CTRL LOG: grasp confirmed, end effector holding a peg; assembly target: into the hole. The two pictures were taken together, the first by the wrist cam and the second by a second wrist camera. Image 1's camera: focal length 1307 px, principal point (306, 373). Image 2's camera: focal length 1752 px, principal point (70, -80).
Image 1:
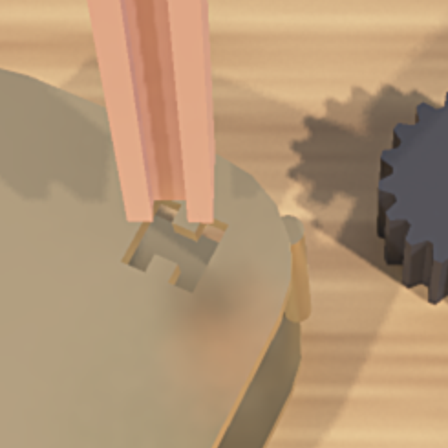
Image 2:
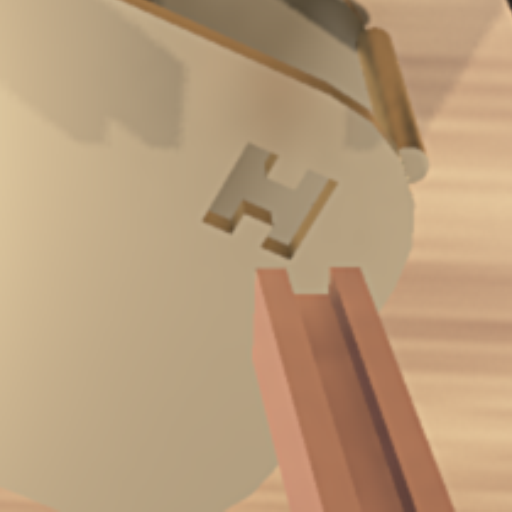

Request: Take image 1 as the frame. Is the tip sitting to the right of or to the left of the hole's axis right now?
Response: right
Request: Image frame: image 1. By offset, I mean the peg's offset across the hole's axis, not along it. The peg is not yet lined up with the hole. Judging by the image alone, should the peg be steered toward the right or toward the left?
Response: Toward the left
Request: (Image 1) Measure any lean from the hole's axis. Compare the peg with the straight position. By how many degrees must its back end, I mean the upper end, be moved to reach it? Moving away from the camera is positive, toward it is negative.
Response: -2°
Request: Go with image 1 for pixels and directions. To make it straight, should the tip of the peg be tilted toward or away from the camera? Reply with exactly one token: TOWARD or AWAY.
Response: AWAY
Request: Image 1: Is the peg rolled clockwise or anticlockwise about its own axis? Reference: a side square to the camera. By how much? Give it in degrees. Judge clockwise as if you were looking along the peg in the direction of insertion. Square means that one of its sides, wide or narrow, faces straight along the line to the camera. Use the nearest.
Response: clockwise, 8°
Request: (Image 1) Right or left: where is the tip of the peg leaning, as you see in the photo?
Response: left
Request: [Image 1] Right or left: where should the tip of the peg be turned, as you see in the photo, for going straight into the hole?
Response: right
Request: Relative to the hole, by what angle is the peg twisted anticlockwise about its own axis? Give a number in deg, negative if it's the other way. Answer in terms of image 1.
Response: 26
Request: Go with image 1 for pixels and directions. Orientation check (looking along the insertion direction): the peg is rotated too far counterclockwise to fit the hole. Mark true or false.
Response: True
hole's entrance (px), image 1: (174, 243)
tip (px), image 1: (171, 184)
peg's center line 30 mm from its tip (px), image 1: (156, 49)
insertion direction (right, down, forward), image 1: [0.04, 0.31, 0.95]
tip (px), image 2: (305, 313)
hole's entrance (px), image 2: (269, 202)
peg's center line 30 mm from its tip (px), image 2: (361, 489)
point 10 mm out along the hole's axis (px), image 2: (275, 248)
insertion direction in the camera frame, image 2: [0.04, -0.37, 0.93]
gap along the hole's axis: 21 mm
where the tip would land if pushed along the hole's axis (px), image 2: (290, 209)
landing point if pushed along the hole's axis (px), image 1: (191, 248)
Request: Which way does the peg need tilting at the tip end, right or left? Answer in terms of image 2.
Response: Right
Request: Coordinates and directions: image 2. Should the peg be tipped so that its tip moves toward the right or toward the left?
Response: Its tip should move toward the right.
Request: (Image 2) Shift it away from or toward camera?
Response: Toward
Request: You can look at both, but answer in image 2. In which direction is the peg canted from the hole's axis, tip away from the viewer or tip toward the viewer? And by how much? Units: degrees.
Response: away, 2°
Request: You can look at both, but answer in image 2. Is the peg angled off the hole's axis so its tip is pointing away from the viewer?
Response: yes
